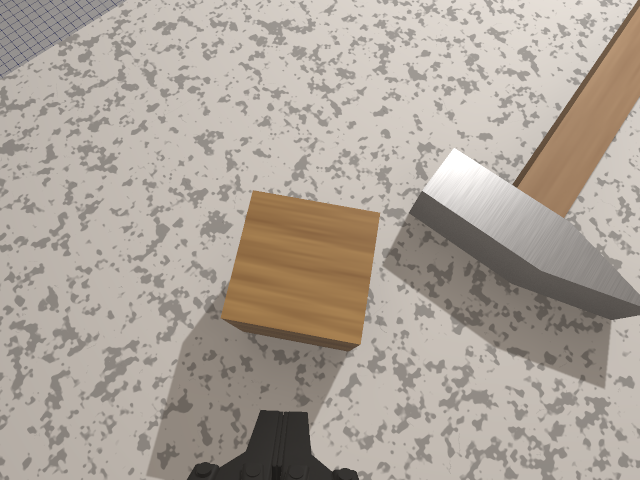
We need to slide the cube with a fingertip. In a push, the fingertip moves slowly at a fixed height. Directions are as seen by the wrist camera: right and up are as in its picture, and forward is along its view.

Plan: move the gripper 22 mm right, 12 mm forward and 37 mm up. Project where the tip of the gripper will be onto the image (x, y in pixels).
[338, 326]

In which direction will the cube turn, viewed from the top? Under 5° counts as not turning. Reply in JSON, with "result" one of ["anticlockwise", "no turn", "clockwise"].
{"result": "anticlockwise"}
